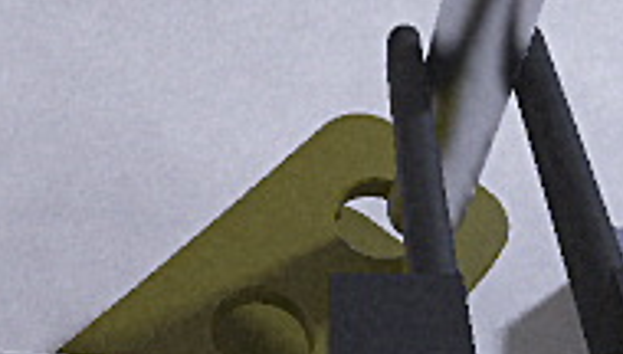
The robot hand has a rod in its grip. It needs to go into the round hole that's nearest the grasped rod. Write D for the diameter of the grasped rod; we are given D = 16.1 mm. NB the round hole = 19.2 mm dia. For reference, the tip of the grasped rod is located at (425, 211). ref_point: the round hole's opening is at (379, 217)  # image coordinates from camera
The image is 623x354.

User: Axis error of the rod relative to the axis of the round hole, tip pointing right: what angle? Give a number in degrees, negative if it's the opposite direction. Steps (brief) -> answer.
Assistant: Tip at (425, 211)
50 mm back along its center line: (475, 56)
If it were straight, that would be at (488, 57)
The difference has a component of 13.5 px left
At about 5.84 px/mm, that's 13.5 / 5.84 = 2.3 mm
Its top leans asin(2.3 / 50) = 3° that way, so its tip points right
Final answer: 3
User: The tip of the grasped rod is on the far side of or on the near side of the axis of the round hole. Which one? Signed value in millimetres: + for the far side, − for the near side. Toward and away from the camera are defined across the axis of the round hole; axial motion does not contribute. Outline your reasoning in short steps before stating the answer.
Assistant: Tip at (425, 211), round hole at (379, 217)
Gap along the axis ≈ 9.2 mm
Pushed straight in, it lands at (415, 233)
Its miss has a component of 2.5 px to the near side
Scale that way ≈ 3.88 px/mm
Offset = 2.5 / 3.88 = 0.6 mm
Final answer: -0.6
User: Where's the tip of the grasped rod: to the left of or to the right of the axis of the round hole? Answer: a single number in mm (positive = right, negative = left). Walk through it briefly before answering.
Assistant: Tip at (425, 211), round hole at (379, 217)
Gap along the axis ≈ 9.2 mm
Pushed straight in, it lands at (415, 233)
Its miss has a component of 39.6 px right
Scale that way ≈ 4.71 px/mm
Offset = 39.6 / 4.71 = 8.4 mm
Final answer: 8.4
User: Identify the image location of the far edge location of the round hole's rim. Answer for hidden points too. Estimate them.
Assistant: (393, 184)
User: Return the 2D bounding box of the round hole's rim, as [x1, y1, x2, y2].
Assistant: [335, 180, 423, 255]
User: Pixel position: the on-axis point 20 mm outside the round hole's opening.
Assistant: (398, 165)
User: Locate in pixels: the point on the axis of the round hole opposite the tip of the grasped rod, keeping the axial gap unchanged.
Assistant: (388, 194)
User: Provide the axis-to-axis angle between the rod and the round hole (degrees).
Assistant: 3
